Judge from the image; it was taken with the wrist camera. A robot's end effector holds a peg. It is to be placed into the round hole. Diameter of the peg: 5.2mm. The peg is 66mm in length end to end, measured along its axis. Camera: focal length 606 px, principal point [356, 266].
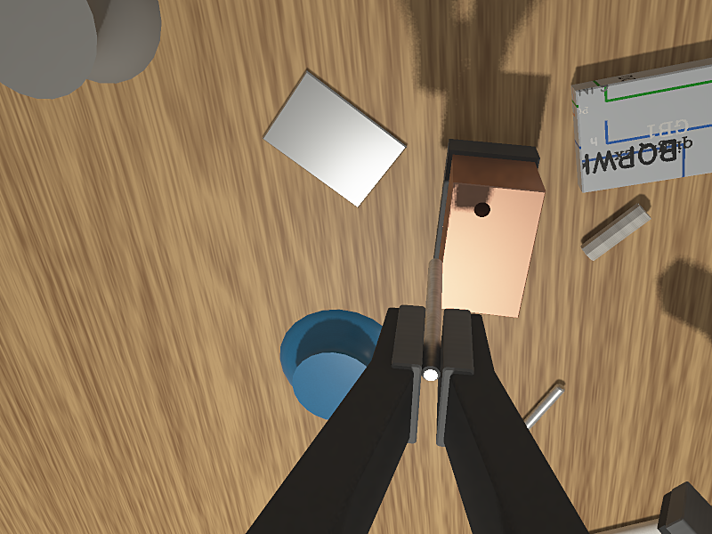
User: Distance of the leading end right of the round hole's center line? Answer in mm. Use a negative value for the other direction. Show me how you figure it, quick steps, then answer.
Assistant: Leading end at [435, 263], round hole at [482, 209]
Gap along the axis ≈ 3.0 mm
Pushed straight in, it lands at [435, 259]
Its miss has a component of 47.7 px left
Scale that way ≈ 2.78 px/mm
Offset = 47.7 / 2.78 = 17.2 mm
Answer: -17.2
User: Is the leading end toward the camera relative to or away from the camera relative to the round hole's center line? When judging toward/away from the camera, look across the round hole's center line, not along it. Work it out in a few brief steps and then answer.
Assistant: Leading end at [435, 263], round hole at [482, 209]
Gap along the axis ≈ 3.0 mm
Pushed straight in, it lands at [435, 259]
Its miss has a component of 48.4 px away from the camera
Scale that way ≈ 2.49 px/mm
Offset = 48.4 / 2.49 = 19.4 mm
Answer: away
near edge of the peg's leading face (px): [435, 259]
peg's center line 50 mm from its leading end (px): [432, 341]
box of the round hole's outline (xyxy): [474, 202, 490, 217]
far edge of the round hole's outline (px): [482, 217]
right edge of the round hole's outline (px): [490, 209]
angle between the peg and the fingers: 0°
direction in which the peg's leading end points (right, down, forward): [0.14, -0.47, 0.87]
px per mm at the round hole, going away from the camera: 2.6
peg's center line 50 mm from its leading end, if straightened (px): [432, 341]
